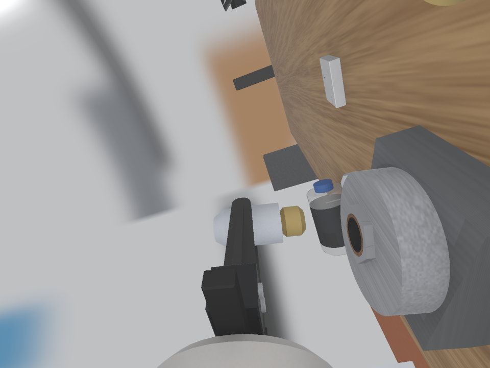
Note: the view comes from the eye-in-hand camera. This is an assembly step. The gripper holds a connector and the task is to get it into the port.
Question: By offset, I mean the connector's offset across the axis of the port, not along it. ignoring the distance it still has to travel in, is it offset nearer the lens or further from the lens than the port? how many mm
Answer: further from the lens, 18.6 mm

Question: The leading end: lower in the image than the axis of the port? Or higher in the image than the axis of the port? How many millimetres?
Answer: Higher, 10.8 mm

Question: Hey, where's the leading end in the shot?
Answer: (303, 219)

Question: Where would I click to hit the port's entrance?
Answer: (354, 234)

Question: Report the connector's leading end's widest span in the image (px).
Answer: 21 px

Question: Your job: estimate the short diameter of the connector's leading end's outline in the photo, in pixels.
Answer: 3 px

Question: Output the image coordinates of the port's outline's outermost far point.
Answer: (348, 234)

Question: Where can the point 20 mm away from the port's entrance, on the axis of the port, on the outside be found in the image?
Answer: (314, 238)

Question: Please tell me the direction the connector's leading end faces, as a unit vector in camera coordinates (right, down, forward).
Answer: [0.99, -0.12, -0.07]

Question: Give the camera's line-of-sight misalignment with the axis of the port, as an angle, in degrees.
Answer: 72.2°

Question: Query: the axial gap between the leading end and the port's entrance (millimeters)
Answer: 21.6 mm

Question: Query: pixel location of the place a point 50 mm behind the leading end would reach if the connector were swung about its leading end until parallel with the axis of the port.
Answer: (221, 228)

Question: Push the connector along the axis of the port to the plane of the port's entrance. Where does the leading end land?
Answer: (340, 215)
